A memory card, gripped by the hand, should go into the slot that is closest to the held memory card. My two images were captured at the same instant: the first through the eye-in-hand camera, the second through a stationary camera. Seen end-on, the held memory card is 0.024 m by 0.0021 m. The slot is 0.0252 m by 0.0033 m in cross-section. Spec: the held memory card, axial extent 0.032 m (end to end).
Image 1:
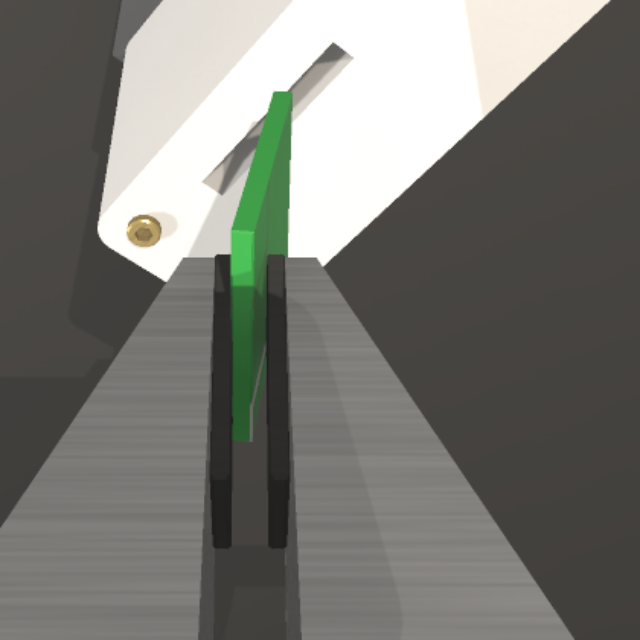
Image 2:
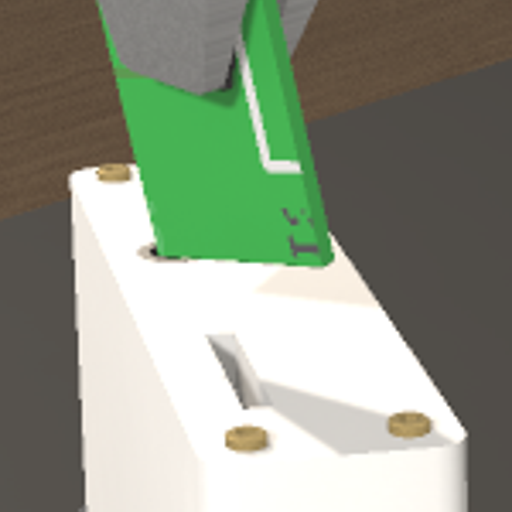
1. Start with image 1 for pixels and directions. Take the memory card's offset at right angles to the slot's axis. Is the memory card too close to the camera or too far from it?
Too far

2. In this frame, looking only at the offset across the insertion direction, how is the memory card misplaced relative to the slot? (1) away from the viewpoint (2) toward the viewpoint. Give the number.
1

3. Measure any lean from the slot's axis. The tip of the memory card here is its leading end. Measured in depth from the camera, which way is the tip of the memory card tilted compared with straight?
Away from the camera

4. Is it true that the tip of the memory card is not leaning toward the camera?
Yes

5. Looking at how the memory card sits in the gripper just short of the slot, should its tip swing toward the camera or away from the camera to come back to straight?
Its tip should swing 7.8° toward the camera.

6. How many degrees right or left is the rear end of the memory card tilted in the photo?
7.3° left.

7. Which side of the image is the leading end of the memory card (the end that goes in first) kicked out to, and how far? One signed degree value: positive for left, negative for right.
-7.3°

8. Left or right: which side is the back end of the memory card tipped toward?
Left

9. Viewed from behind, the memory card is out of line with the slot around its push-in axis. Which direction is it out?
Counterclockwise
